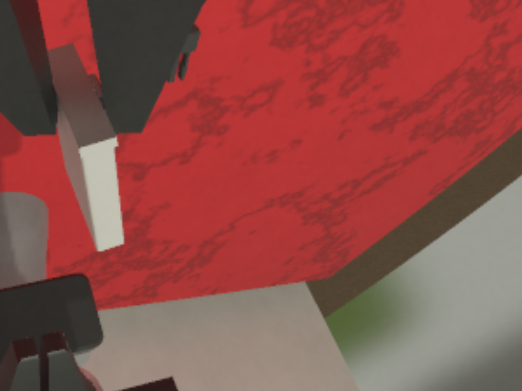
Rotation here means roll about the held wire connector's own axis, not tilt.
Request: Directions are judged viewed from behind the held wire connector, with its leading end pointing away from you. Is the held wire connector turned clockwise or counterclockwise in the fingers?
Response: Counterclockwise
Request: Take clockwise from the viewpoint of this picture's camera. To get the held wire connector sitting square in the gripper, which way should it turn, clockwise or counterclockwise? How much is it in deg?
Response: Clockwise, 20.7 degrees
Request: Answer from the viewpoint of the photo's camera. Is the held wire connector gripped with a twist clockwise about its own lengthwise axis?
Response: No
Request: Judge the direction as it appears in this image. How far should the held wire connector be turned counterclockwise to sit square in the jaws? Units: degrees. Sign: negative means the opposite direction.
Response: -20.7
